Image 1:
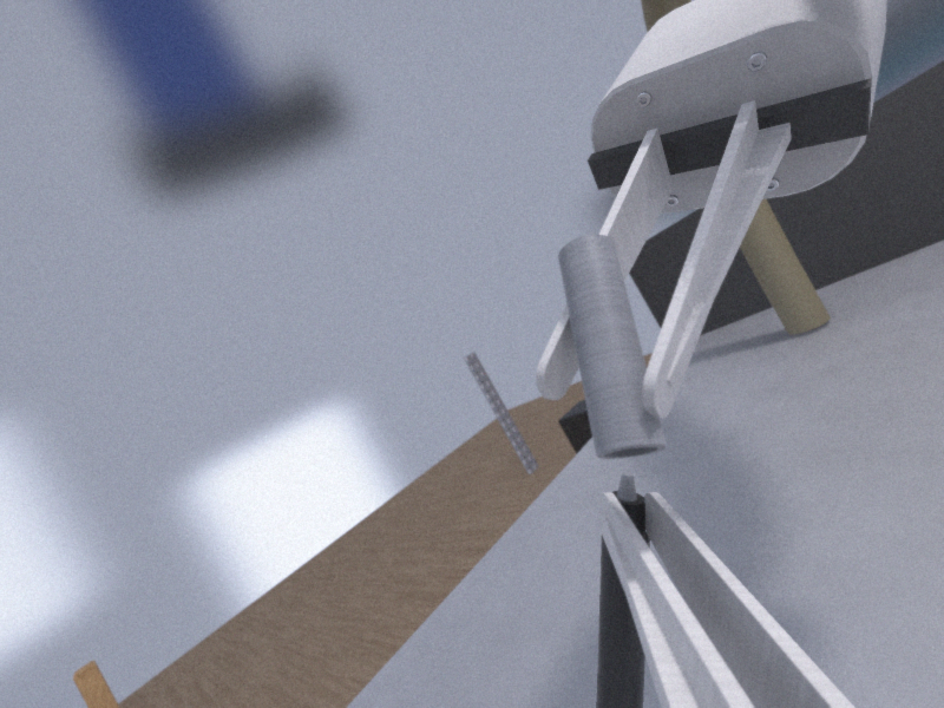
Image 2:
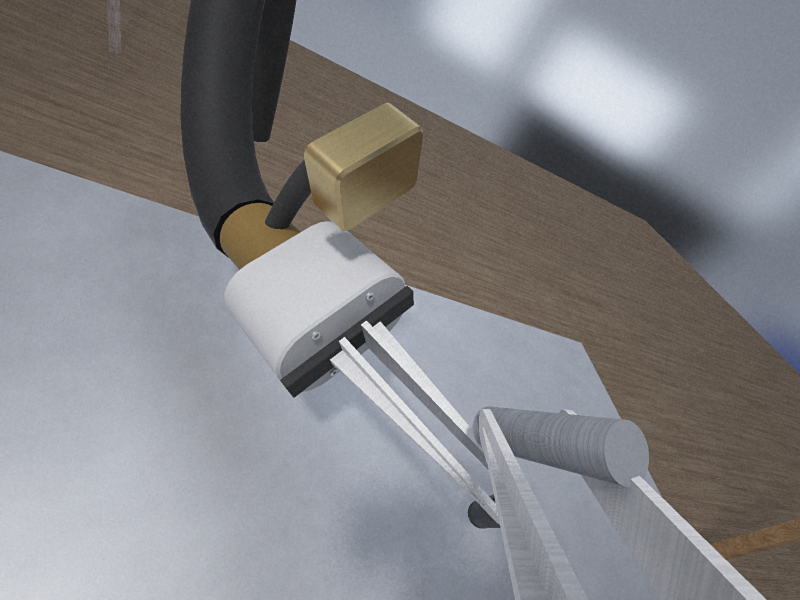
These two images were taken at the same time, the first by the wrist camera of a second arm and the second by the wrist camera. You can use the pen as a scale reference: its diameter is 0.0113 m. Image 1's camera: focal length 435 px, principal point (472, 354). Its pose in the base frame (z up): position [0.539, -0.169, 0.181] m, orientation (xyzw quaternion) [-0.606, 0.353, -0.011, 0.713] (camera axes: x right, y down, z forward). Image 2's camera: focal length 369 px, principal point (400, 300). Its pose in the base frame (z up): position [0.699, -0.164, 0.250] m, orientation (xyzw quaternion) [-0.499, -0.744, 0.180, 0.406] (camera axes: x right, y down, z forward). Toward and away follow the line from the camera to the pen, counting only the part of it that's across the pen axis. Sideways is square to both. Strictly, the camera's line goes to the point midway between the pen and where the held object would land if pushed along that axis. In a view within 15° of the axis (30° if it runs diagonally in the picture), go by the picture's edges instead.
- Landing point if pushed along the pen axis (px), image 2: (482, 436)
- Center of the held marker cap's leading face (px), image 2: (489, 427)
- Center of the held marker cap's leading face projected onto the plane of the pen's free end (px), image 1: (628, 516)
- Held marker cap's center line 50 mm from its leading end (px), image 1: (590, 272)

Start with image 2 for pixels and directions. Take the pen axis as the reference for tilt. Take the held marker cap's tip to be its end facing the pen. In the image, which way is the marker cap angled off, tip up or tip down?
Tip up
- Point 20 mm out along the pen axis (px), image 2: (535, 503)
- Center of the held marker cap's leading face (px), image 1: (631, 452)
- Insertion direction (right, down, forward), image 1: [0.00, 0.99, 0.11]
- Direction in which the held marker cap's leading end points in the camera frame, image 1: [0.08, 0.91, -0.40]
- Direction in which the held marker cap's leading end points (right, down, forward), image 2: [-0.39, 0.20, 0.90]
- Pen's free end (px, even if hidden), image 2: (519, 506)
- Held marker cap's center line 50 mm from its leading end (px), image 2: (603, 448)
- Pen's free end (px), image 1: (627, 473)

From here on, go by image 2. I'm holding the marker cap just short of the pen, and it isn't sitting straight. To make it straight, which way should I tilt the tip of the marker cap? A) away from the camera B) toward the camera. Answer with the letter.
A
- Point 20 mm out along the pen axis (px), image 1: (630, 408)

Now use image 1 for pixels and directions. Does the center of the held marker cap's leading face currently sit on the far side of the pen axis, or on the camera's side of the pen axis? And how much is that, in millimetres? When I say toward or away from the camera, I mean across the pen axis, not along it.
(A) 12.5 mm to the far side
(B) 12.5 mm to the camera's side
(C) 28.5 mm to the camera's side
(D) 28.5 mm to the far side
C

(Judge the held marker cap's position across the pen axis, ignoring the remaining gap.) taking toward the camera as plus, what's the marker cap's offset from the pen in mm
+28.5 mm
